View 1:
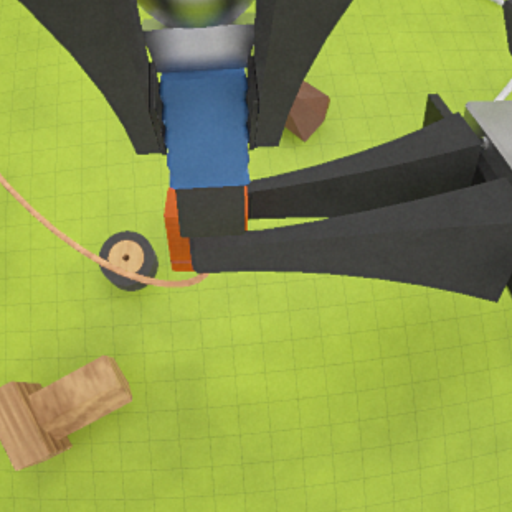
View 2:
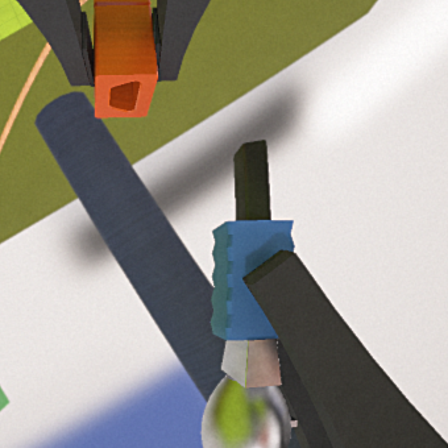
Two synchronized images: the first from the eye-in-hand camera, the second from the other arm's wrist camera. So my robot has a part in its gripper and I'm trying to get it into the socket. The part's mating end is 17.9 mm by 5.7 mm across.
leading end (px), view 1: [212, 230]
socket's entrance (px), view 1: [206, 201]
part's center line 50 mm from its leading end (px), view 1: [201, 60]
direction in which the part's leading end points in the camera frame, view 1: [0.08, 0.77, 0.63]
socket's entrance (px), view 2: [123, 98]
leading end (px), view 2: [247, 149]
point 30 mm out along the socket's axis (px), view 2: [129, 204]
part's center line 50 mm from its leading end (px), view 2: [250, 339]
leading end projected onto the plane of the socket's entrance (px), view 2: [238, 91]
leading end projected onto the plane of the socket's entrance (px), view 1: [214, 272]

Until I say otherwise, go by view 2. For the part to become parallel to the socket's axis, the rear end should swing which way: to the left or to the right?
right

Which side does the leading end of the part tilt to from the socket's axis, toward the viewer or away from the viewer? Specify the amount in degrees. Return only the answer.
away, 1.0°

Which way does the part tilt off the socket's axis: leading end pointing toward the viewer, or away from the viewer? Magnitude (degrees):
away, 1.0°

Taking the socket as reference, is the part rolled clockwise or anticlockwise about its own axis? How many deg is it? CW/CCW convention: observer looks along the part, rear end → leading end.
anticlockwise, 3.9°

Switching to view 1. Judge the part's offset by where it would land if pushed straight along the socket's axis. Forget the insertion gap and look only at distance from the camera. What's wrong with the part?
Too close to the camera.

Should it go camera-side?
No.
